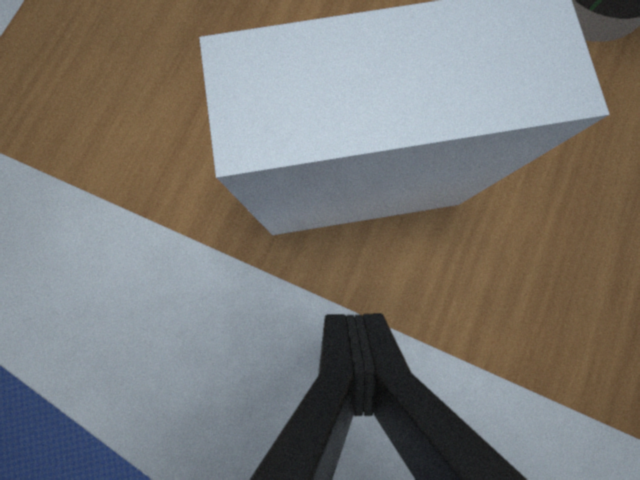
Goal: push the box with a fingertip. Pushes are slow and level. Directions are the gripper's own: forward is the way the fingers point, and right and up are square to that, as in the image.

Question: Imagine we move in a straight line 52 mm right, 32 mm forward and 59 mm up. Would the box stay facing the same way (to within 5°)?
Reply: No.
